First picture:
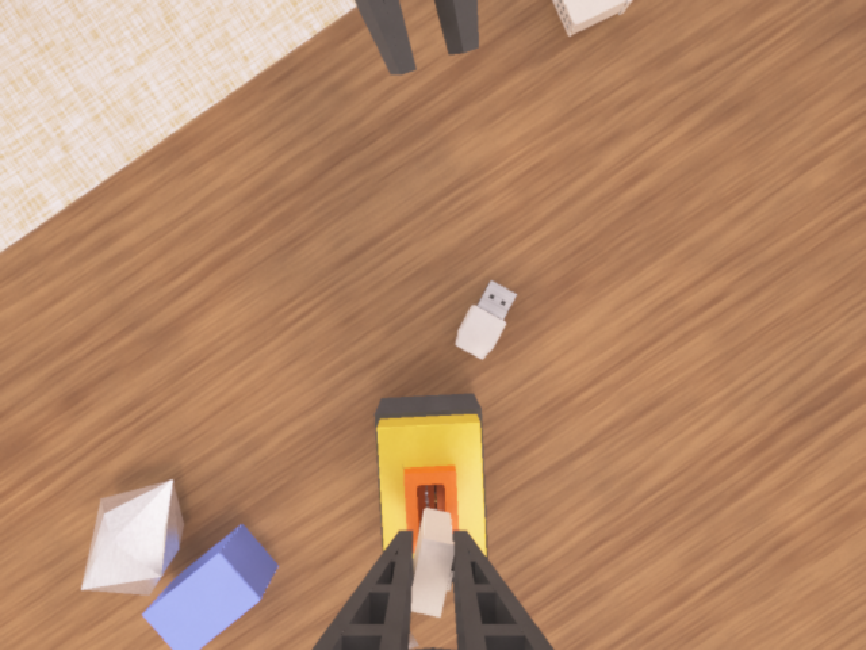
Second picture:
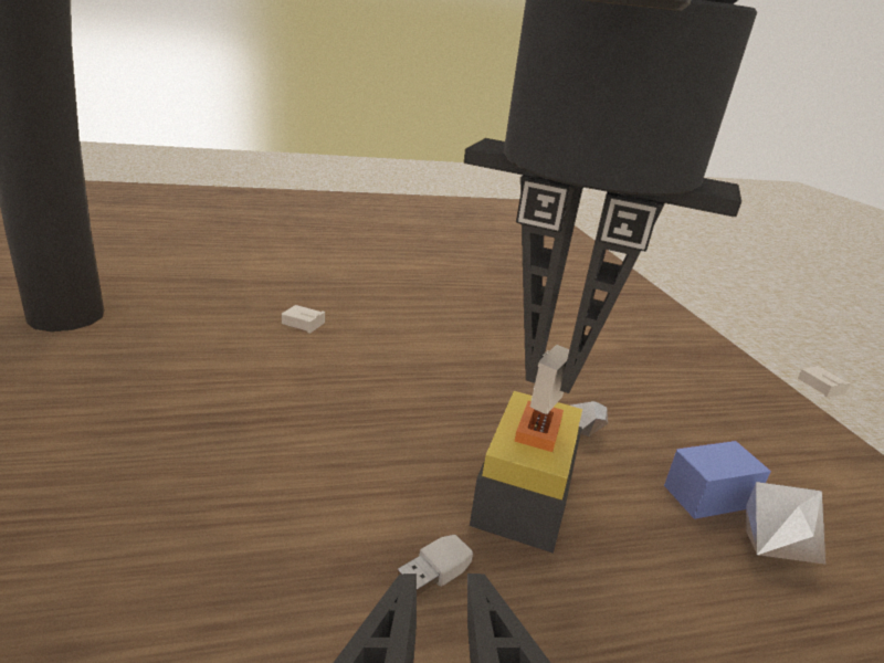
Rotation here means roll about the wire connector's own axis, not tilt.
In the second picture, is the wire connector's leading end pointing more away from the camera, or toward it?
away
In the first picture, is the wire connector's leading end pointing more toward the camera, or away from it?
away
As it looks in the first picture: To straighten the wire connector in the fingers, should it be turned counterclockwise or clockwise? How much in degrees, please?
12° counterclockwise
